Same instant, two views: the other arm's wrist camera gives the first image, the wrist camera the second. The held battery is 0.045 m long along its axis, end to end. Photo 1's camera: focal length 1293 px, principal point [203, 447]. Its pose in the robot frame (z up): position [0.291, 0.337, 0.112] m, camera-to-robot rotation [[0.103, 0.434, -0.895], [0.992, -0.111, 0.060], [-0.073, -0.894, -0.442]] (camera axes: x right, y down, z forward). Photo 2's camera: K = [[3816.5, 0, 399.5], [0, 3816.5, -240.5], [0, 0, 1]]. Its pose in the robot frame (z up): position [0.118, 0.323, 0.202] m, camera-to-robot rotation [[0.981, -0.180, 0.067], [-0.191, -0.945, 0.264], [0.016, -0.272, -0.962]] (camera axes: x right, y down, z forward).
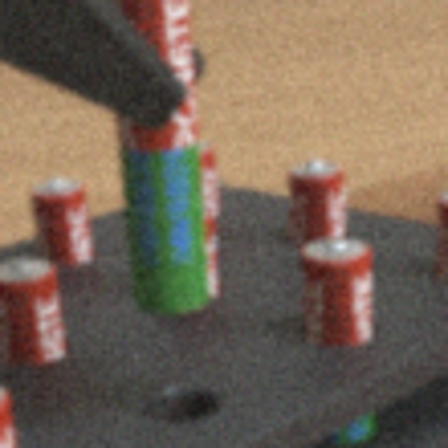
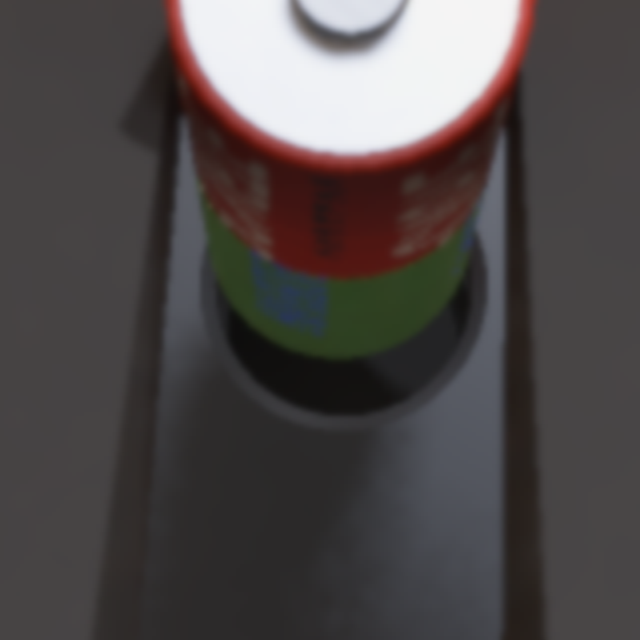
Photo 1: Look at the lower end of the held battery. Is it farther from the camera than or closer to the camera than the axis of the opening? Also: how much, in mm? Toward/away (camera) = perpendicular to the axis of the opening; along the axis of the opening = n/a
Farther, 0.2 mm

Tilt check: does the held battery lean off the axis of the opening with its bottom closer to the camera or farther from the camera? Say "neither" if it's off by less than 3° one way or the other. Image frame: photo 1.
neither
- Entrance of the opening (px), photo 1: [179, 403]
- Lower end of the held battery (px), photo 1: [172, 301]
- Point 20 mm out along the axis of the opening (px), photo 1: [167, 269]
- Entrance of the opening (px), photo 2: [343, 284]
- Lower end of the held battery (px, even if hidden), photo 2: [339, 225]
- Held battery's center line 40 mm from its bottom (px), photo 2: [348, 15]
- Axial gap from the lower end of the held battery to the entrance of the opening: 15.4 mm
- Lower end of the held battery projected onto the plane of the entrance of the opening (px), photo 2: [339, 280]
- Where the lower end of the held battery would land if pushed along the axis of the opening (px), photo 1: [181, 403]
